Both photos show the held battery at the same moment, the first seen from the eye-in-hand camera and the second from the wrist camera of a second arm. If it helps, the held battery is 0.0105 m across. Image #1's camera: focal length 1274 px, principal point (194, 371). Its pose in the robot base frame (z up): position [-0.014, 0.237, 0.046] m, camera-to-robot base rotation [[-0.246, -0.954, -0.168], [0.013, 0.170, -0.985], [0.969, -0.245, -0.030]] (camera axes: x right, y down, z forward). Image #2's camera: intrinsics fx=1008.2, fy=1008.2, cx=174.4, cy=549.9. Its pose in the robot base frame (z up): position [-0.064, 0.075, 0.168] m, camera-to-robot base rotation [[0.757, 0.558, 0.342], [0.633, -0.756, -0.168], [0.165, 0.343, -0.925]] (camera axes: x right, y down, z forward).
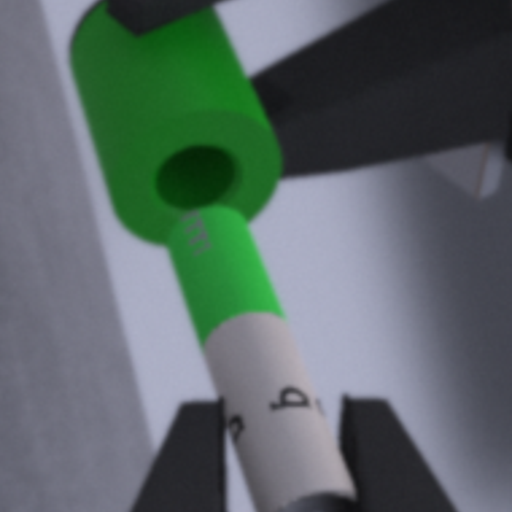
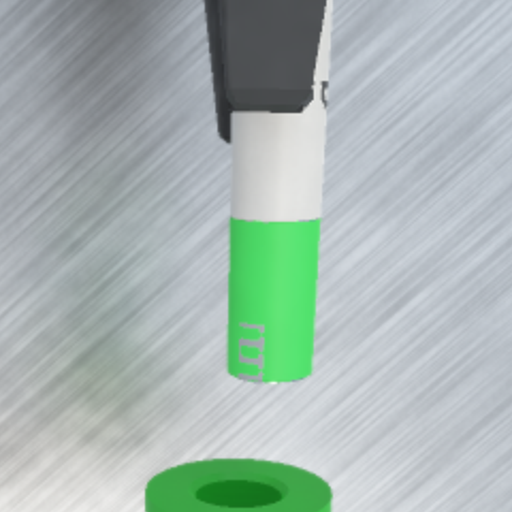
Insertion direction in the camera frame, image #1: [-0.24, -0.73, 0.64]
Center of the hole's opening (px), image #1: (196, 182)
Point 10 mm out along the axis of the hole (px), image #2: (240, 413)
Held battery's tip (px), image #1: (207, 237)
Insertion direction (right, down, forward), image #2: [0.00, 0.91, 0.41]
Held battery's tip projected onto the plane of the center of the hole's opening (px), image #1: (180, 164)
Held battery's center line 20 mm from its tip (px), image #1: (250, 353)
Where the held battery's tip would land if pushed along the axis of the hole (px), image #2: (264, 483)
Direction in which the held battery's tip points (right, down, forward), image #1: [-0.24, -0.73, 0.64]
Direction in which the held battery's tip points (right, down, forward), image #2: [0.00, 0.91, 0.41]
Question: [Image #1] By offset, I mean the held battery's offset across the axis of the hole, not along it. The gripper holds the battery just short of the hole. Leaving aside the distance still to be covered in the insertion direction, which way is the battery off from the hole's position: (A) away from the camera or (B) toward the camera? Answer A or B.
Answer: B
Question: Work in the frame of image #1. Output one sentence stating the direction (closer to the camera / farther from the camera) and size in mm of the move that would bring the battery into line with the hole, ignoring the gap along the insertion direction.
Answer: Move it 4 mm farther from the camera.
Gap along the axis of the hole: 14 mm
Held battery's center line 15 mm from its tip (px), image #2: (273, 247)
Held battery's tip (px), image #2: (269, 373)
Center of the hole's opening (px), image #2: (238, 489)
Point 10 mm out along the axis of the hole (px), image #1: (215, 231)
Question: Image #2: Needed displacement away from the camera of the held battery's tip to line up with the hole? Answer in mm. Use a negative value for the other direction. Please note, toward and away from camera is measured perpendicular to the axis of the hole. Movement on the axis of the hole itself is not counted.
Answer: -2
